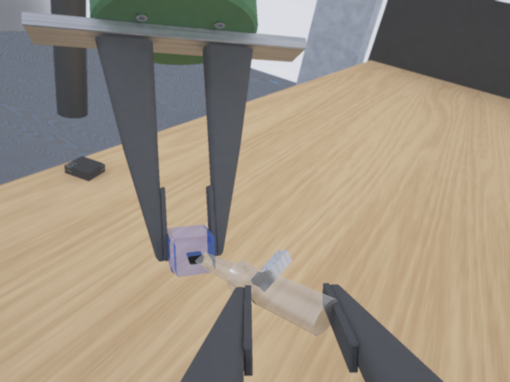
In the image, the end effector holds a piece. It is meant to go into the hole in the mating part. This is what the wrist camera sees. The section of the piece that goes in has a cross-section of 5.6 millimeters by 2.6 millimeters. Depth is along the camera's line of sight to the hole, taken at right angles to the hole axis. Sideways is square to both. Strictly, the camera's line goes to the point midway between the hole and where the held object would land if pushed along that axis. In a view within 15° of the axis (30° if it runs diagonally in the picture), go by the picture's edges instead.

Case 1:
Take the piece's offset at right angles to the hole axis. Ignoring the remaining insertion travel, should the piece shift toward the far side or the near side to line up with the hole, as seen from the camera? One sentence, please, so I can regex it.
It should shift toward the far side.
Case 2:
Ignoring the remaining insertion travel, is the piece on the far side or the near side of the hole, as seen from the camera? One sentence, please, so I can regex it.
It is on the near side.
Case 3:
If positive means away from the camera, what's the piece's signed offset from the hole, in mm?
-3.9 mm
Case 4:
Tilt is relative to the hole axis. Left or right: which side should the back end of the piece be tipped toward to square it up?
Left
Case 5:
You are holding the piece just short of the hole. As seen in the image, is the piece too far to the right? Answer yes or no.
Yes
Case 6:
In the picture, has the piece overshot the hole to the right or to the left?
It has overshot to the right.
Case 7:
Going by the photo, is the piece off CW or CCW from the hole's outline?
It's off 29° CCW.
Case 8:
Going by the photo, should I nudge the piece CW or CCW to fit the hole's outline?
Nudge it 29° CW.
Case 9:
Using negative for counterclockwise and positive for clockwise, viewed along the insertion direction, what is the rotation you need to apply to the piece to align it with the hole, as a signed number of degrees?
+29°
